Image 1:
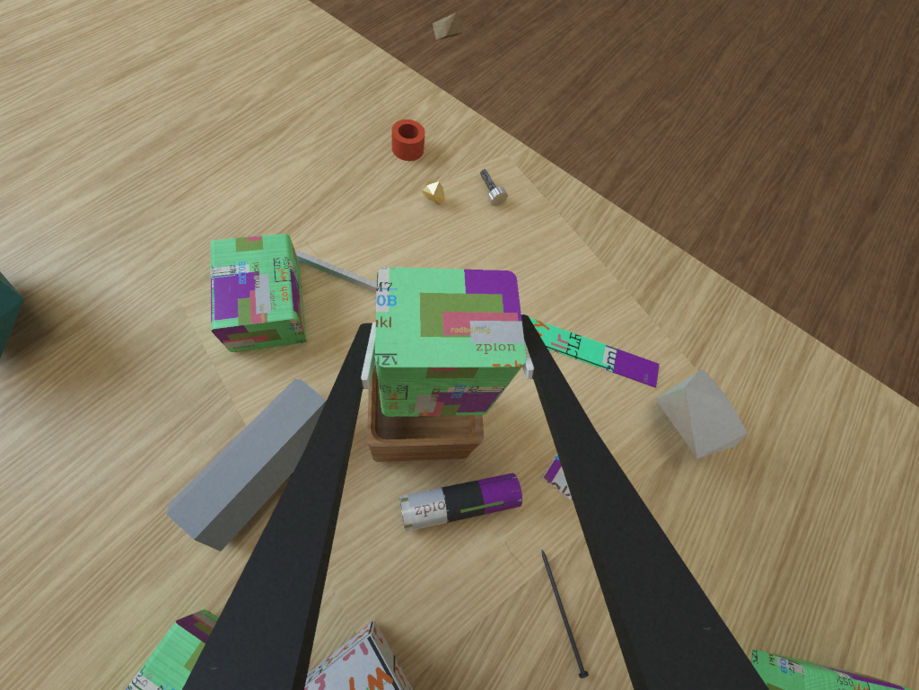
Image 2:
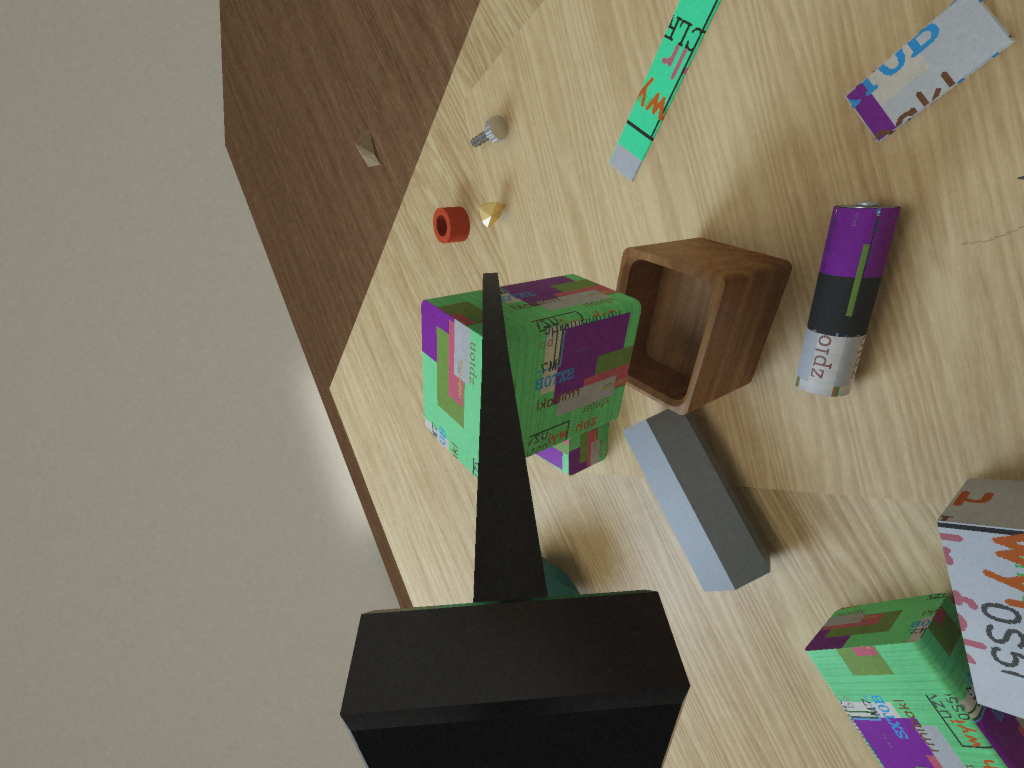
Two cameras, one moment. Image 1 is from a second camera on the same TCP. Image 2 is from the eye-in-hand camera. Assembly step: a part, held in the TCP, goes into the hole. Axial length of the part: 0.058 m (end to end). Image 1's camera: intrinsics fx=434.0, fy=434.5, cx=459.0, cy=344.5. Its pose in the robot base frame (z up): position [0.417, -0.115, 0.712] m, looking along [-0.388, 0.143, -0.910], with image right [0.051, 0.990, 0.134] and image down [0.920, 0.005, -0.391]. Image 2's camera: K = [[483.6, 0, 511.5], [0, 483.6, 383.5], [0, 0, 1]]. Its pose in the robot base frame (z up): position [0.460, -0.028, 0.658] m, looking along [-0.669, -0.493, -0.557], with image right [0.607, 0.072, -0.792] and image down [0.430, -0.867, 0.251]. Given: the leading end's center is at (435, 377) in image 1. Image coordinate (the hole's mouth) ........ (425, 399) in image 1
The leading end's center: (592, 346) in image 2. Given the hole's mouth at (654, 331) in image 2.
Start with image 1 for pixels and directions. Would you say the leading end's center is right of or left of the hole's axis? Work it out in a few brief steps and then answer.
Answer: Leading end at (435, 377), hole at (425, 399)
Gap along the axis ≈ 35.9 mm
Pushed straight in, it lands at (429, 400)
Its miss has a component of 3.6 px right
Scale that way ≈ 2.0 px/mm
Offset = 3.6 / 2.0 = 1.8 mm
So: Right
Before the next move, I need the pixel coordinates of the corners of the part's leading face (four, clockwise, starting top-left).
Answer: (382, 340), (483, 341), (489, 414), (381, 416)
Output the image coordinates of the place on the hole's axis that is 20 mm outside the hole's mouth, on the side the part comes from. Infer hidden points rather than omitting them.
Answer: (428, 387)
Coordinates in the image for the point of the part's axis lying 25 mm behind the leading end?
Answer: (440, 355)
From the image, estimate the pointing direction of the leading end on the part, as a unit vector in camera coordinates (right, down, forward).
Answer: [-0.13, 0.39, 0.91]
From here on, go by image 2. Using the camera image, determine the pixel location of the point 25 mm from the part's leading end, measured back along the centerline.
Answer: (538, 363)
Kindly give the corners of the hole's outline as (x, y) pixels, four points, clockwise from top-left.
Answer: (629, 256), (715, 285), (680, 406), (608, 366)
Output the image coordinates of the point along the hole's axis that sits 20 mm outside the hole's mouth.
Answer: (620, 341)
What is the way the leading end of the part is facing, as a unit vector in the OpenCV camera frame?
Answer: [0.79, -0.25, 0.56]
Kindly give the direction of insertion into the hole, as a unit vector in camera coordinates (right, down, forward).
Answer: [0.79, -0.25, 0.56]
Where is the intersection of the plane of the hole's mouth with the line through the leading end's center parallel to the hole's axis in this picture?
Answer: (656, 327)
